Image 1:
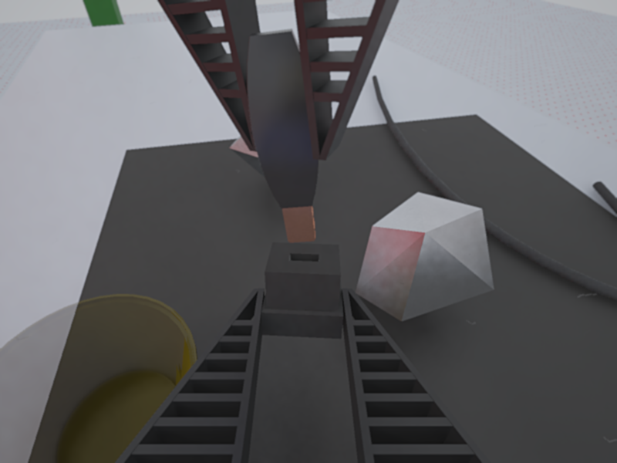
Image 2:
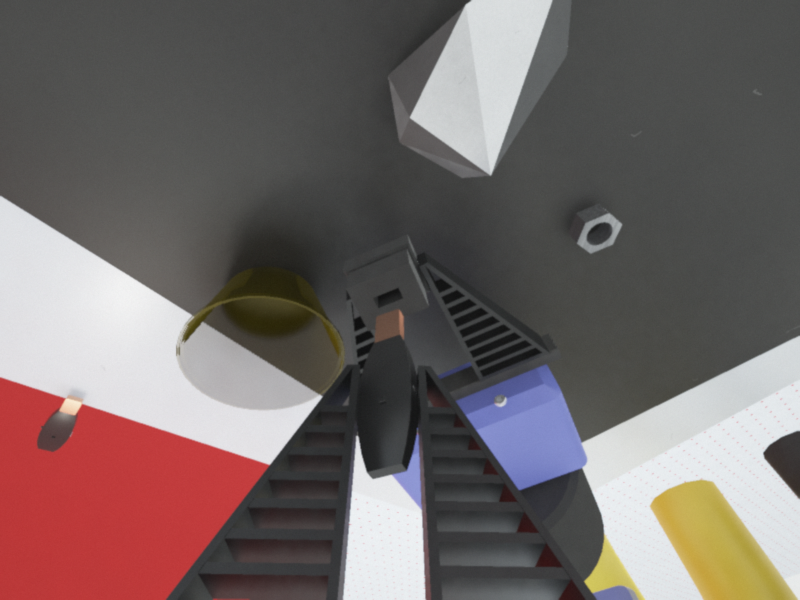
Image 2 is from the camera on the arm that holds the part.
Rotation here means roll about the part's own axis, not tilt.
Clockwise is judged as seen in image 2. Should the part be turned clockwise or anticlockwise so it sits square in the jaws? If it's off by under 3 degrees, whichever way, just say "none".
Clockwise
